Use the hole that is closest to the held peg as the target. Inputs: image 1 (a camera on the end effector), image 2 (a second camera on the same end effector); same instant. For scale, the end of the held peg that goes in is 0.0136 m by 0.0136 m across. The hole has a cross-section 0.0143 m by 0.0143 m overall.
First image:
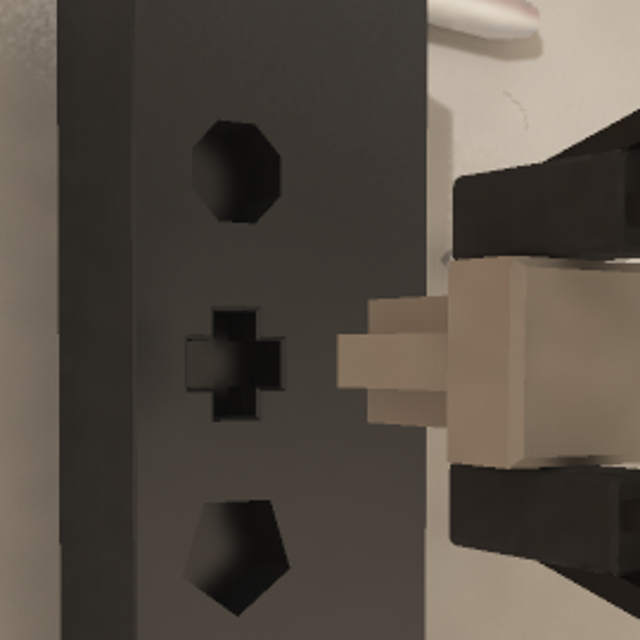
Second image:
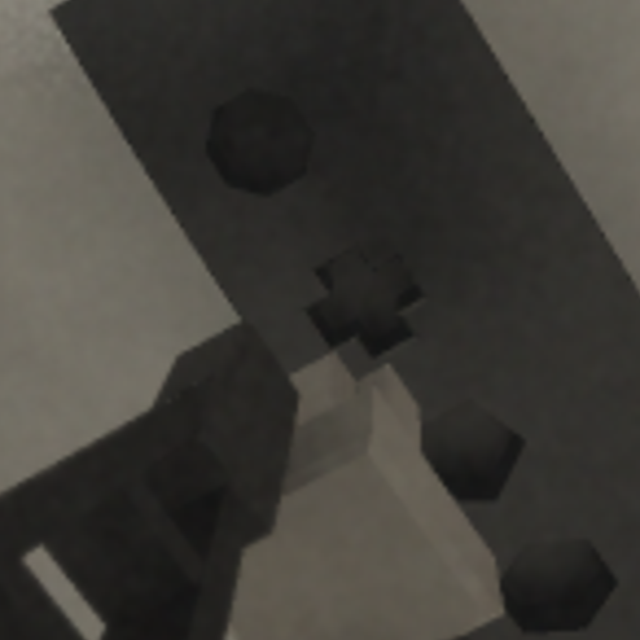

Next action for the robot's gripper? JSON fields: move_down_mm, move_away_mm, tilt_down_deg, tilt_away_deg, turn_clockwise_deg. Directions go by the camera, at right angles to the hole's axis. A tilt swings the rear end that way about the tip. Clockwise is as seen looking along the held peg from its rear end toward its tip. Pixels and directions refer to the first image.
{"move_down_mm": 0.0, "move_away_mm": 1.0, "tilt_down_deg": -1, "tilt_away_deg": 0, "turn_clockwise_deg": 0}

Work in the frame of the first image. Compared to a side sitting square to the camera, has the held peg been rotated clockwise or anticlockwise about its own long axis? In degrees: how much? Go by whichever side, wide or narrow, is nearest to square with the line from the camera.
0°
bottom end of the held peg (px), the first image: (384, 361)
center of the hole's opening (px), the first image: (237, 363)
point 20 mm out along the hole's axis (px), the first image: (315, 362)
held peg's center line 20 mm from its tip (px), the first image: (495, 362)
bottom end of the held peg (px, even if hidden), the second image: (346, 413)
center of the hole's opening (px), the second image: (363, 306)
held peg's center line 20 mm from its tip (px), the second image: (338, 501)
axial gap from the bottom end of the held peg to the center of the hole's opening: 36 mm
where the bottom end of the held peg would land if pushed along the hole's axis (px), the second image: (357, 310)
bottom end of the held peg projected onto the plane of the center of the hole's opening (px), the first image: (231, 363)
